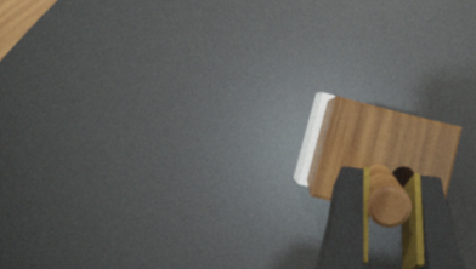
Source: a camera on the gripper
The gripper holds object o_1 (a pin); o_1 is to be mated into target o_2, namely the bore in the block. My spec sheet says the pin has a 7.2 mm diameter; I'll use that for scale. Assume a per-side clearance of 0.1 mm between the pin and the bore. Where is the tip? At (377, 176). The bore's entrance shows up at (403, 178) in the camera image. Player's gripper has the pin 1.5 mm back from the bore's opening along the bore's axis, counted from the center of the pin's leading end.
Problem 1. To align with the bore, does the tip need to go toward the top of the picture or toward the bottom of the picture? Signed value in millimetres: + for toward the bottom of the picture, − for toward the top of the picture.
1.1

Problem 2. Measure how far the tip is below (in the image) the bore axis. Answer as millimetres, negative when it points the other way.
-1.1

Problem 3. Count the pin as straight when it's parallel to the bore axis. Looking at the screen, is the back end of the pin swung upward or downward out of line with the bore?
upward

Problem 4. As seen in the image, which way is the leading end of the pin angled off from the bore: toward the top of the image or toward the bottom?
bottom

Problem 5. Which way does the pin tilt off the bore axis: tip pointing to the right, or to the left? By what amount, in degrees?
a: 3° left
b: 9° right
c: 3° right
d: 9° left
b

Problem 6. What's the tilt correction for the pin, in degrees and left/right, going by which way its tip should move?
9° left
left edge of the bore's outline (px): (390, 179)
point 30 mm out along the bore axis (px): (437, 196)
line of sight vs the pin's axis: 6°
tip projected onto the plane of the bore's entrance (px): (376, 175)
